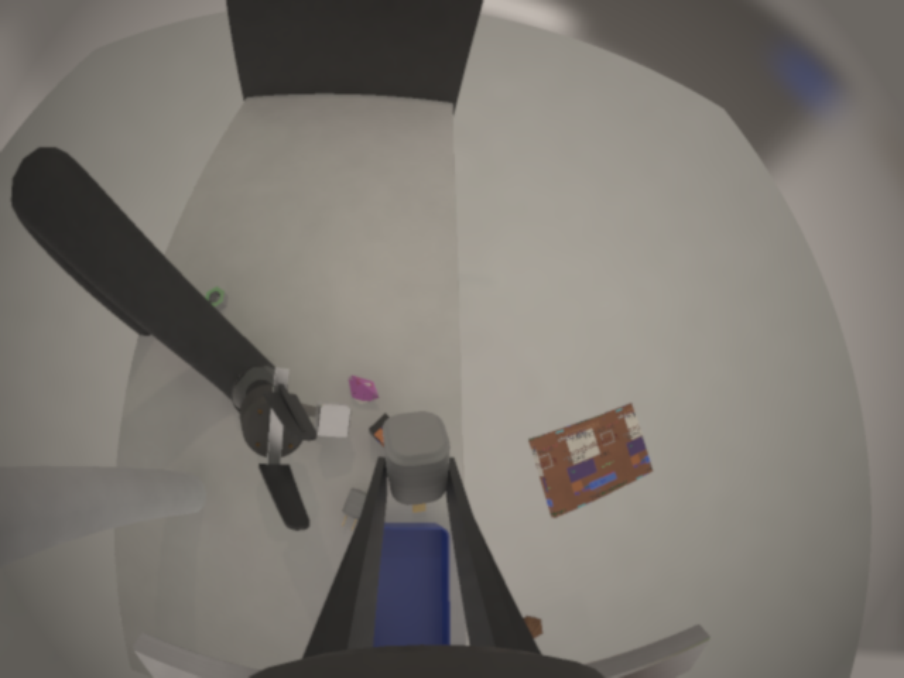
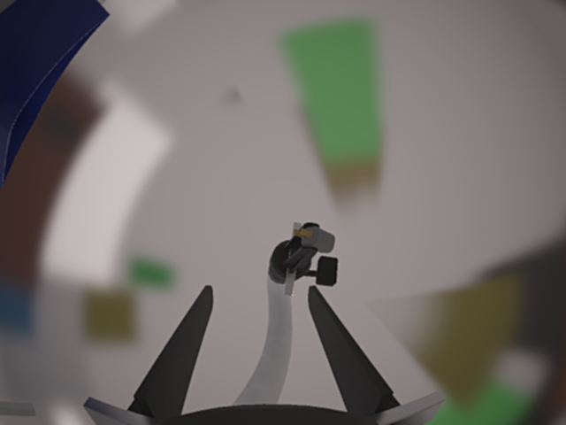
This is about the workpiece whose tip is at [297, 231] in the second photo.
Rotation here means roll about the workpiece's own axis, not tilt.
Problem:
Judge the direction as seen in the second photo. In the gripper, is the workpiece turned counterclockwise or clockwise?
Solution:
clockwise
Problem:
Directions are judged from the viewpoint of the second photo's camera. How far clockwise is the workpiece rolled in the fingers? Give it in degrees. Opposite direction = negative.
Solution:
10
